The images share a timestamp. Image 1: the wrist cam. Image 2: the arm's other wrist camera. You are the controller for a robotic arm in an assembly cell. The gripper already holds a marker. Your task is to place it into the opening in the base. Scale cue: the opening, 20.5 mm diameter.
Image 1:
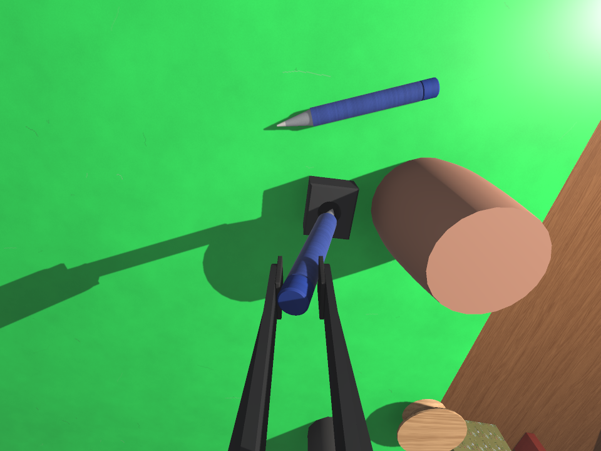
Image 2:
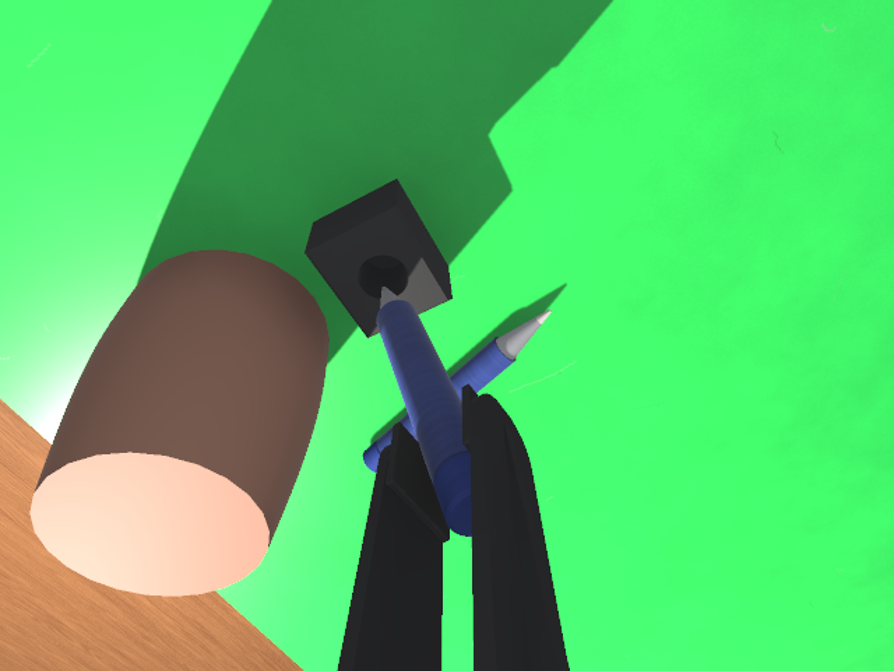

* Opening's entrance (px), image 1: [329, 212]
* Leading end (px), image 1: [332, 209]
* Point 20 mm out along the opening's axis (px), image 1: [331, 221]
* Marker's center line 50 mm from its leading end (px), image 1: [322, 232]
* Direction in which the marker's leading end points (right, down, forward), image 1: [0.23, -0.37, 0.90]
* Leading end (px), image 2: [383, 287]
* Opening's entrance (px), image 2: [383, 277]
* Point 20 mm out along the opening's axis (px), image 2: [381, 304]
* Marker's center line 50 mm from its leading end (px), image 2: [407, 344]
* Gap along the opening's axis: 1.3 mm
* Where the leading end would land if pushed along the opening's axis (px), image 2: [383, 286]
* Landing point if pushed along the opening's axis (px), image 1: [332, 209]
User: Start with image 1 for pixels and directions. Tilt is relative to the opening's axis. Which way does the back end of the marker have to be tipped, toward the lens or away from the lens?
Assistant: Away from the lens
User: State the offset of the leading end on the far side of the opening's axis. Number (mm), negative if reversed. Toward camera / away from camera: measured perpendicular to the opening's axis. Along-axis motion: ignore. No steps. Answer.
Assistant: -2.5
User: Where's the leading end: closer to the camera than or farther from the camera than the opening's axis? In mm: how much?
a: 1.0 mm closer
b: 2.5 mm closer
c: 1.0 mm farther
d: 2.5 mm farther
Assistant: b
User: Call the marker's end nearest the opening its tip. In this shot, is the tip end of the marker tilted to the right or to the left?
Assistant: It's tilted to the right.
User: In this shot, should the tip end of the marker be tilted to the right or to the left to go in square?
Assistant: It should be tilted to the left.
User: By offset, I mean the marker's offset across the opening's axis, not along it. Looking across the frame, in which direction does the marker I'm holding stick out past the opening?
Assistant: To the right.
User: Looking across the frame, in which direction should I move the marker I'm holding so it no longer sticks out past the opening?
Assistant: To the left.
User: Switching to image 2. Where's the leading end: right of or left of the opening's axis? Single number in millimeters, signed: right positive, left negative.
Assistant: 0.4
